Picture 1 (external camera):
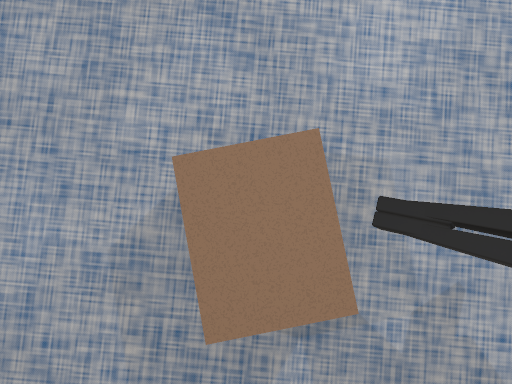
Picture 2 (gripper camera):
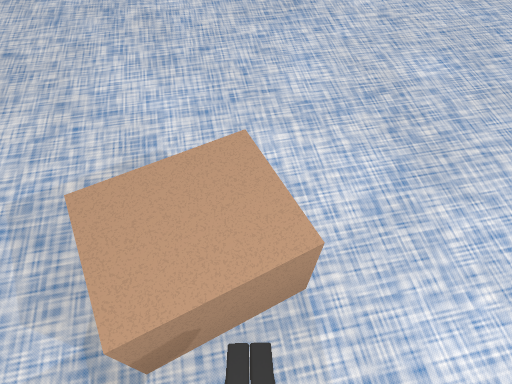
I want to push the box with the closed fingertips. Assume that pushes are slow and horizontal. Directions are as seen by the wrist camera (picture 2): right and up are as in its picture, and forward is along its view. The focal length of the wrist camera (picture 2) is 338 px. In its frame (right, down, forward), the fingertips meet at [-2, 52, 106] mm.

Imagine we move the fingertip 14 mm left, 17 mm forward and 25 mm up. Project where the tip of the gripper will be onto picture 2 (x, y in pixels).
[211, 265]

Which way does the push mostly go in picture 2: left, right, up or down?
up

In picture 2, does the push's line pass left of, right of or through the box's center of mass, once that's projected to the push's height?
Through it

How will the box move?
It slides along with almost no turn.
